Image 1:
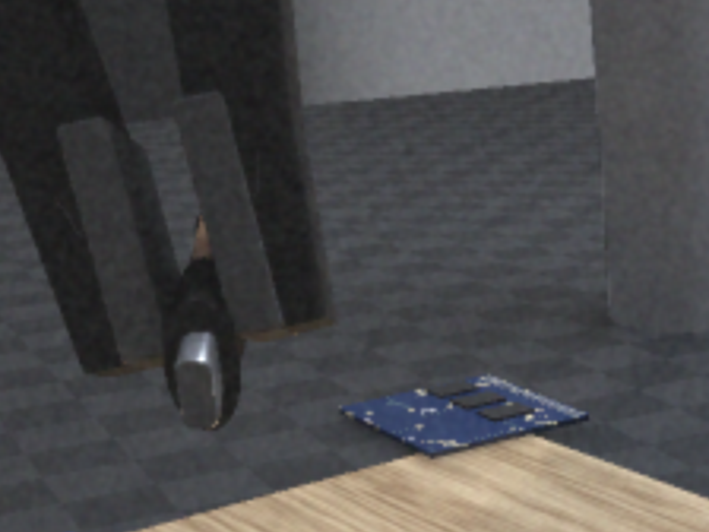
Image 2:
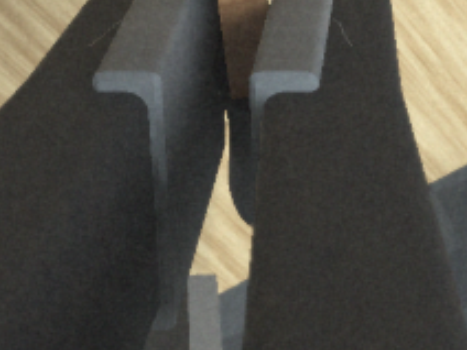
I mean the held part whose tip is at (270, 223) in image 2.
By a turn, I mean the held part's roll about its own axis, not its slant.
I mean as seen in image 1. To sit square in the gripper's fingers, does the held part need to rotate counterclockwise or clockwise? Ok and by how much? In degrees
Counterclockwise, 9°
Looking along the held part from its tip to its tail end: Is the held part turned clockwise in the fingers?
Yes
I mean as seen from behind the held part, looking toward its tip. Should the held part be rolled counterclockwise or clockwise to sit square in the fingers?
Clockwise
